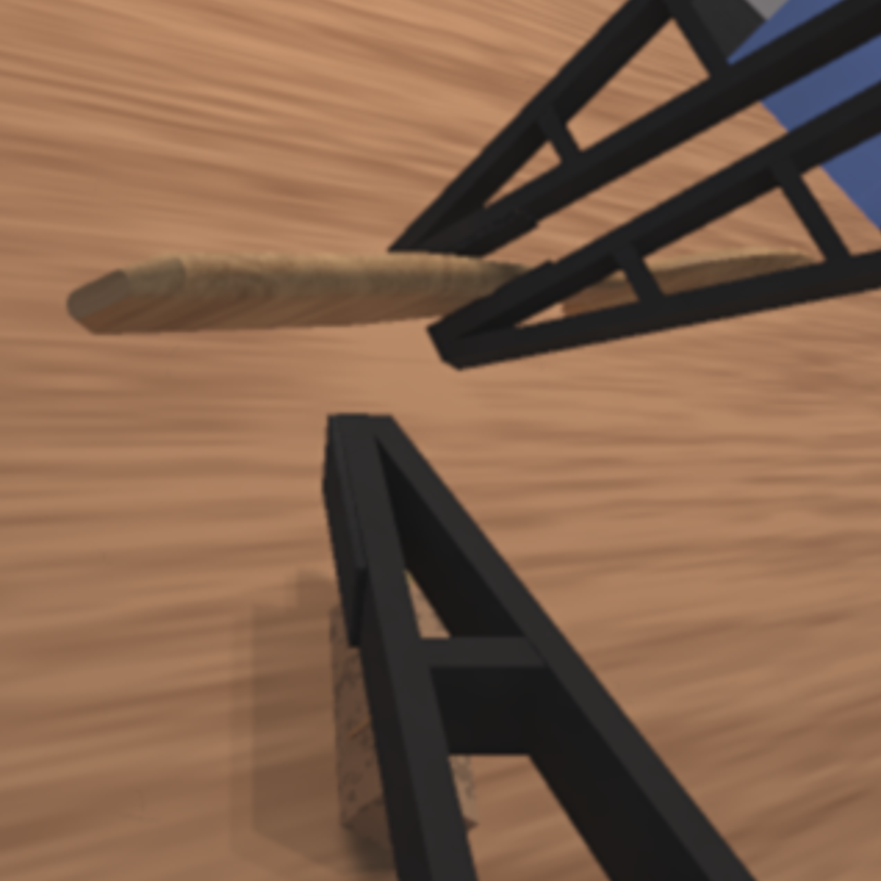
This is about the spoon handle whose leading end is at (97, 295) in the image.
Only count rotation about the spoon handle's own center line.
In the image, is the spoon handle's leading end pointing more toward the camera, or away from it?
toward
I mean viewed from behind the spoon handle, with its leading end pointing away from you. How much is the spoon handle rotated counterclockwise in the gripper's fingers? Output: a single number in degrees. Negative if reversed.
15
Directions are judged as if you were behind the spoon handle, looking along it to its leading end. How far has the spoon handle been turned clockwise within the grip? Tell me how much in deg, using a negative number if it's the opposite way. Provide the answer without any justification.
-15
